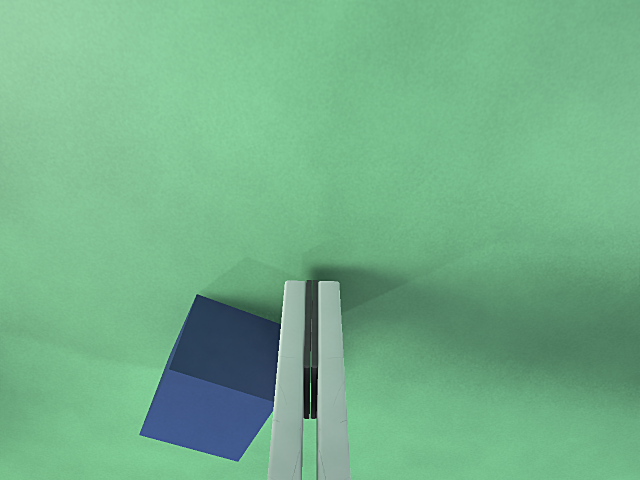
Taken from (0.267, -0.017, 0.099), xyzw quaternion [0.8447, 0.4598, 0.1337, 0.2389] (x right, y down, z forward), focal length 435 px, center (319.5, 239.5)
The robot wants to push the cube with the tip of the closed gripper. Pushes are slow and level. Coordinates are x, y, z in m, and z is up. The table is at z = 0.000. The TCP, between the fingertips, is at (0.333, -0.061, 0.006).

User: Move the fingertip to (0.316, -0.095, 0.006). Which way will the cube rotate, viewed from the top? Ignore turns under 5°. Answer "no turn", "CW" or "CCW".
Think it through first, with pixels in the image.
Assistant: The push goes from (311, 306) to (179, 317).
In the image, it goes mostly left.
The center of mass is at (217, 376). Projected to the push's height, it's at (222, 356).
The push's line passes above the center of mass.
Pushing left, above the center of mass, turns it counterclockwise.
Answer: CCW

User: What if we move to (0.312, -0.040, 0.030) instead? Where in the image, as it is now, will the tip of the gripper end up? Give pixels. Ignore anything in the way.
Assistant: (343, 270)
